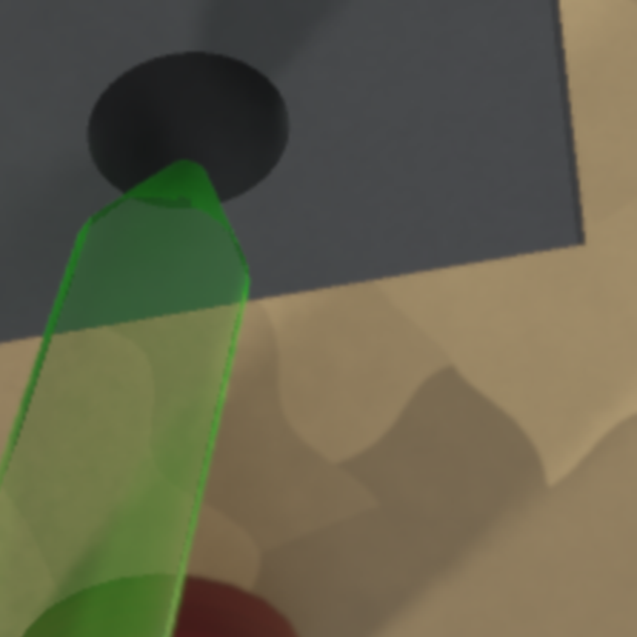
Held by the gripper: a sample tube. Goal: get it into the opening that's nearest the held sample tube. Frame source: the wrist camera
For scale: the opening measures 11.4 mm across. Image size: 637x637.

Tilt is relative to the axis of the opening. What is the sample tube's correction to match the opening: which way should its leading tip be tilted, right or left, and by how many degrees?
Left, 14 degrees
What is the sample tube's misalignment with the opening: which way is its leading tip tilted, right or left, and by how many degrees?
Right, 14 degrees
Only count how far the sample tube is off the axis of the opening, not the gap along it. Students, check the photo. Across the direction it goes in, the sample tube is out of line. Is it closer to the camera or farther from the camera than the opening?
Farther
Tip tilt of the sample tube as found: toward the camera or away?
As found, the tip is tilted 7° away from the camera.
